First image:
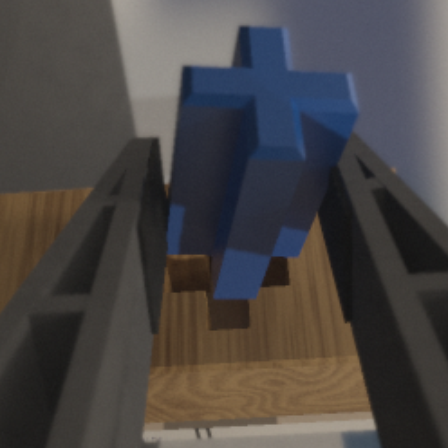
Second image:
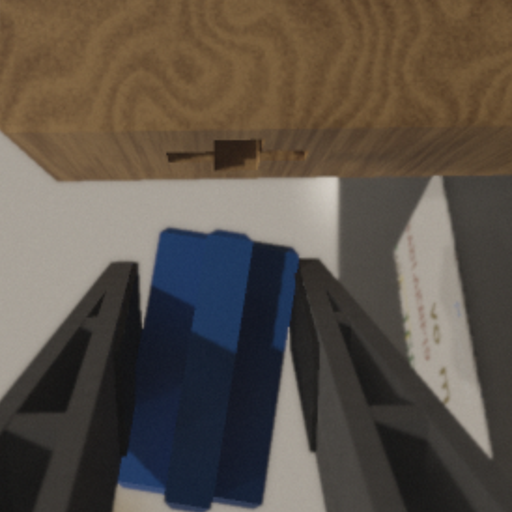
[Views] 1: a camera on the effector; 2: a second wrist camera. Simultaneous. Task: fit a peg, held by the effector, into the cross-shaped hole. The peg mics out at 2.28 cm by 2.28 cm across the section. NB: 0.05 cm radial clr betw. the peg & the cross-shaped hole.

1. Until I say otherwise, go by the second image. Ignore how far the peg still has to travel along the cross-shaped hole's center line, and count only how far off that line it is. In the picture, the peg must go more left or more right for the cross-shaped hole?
More right
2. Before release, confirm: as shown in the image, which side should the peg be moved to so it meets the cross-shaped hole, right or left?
Right
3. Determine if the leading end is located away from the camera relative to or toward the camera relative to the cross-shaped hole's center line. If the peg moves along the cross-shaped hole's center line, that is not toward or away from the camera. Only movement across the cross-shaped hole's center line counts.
toward
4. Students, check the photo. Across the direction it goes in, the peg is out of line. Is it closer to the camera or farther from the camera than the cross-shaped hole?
Closer
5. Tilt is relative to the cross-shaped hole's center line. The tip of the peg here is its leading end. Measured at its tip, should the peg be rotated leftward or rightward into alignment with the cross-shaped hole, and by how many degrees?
Leftward, 10°
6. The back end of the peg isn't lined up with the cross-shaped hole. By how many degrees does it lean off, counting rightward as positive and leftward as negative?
-10°
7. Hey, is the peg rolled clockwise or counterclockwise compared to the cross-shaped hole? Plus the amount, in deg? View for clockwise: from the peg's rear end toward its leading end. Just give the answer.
0°
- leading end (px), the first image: x=230, y=241
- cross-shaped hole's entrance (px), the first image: x=225, y=270
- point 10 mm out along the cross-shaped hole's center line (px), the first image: x=222, y=244
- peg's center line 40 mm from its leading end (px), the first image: x=270, y=87
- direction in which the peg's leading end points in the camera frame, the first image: [-0.11, 0.59, 0.80]
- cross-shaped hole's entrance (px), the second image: x=237, y=156
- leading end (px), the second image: x=230, y=238
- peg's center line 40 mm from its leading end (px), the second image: x=189, y=488
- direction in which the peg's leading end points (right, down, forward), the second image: [0.16, -0.97, 0.16]
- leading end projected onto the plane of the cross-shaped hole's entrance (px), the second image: x=228, y=154
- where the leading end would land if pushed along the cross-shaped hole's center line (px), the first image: x=234, y=277
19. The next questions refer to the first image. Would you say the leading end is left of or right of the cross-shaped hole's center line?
right
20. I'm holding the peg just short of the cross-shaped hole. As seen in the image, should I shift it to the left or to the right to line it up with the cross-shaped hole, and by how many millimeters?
To the left, 1.4 mm
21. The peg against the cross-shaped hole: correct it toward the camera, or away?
away
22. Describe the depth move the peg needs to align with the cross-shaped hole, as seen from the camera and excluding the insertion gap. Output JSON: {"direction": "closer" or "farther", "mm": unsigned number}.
{"direction": "farther", "mm": 1.7}
